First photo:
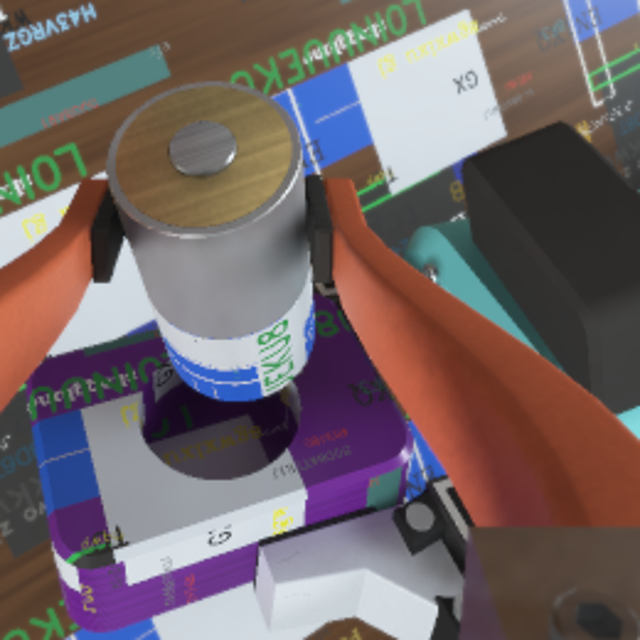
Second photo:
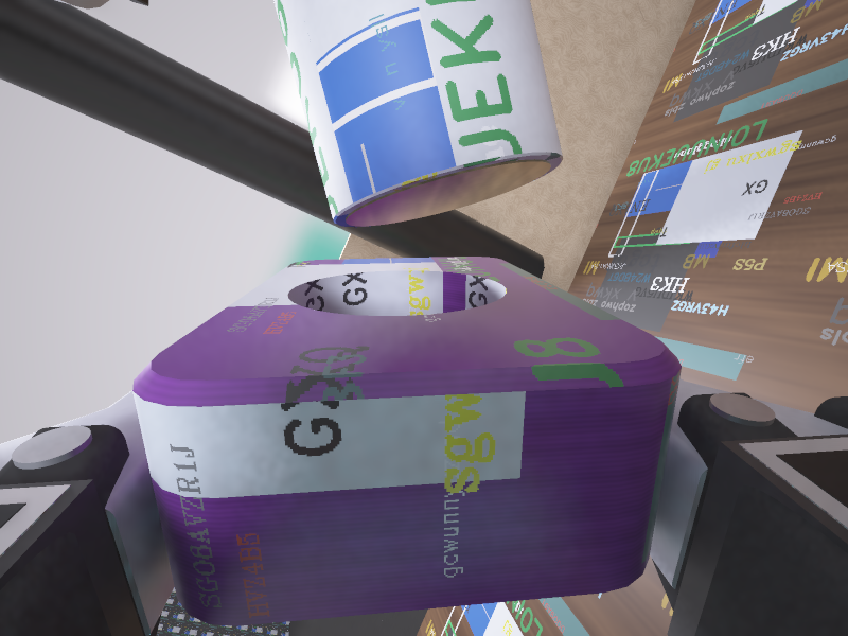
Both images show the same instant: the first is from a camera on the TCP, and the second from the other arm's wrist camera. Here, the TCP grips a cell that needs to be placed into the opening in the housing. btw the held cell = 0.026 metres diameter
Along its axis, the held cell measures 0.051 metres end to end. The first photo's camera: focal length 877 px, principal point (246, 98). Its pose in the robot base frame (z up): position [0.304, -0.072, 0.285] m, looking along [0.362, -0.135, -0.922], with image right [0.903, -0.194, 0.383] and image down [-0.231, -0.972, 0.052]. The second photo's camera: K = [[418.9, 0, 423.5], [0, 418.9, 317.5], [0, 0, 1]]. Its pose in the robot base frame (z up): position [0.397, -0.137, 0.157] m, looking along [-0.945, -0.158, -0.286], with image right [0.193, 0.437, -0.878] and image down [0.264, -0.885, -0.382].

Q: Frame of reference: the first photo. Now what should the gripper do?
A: Tilt the cell's back end 5.8° right and 15.5° to the far side, pivoting on its tip. Move the cell 3.8 mm left and 7.0 mm to the near side. Then push it straight in.
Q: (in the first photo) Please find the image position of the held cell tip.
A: (240, 329)
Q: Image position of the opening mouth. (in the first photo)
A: (219, 406)
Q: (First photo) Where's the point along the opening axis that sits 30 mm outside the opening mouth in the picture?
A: (216, 280)
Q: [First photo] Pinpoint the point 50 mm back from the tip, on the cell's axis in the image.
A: (203, 152)
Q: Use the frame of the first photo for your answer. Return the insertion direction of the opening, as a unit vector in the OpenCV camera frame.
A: [0.00, 0.84, 0.54]
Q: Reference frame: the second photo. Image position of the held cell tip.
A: (446, 198)
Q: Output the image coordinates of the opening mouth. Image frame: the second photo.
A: (398, 287)
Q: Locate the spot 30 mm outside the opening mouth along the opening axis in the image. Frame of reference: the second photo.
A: (392, 29)
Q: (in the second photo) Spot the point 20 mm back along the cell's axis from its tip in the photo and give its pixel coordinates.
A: (402, 16)
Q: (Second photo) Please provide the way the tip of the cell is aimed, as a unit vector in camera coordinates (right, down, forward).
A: [0.25, 0.96, 0.11]
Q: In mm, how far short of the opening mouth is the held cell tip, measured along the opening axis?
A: 11.4 mm
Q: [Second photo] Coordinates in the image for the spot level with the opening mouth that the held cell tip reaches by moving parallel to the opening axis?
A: (445, 296)
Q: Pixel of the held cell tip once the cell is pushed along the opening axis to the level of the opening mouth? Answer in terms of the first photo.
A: (240, 373)
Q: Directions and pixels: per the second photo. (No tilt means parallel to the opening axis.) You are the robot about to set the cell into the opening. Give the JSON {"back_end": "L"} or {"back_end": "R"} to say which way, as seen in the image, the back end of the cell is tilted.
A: {"back_end": "L"}
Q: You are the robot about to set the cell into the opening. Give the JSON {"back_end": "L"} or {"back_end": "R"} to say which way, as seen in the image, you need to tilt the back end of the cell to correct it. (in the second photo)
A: {"back_end": "R"}
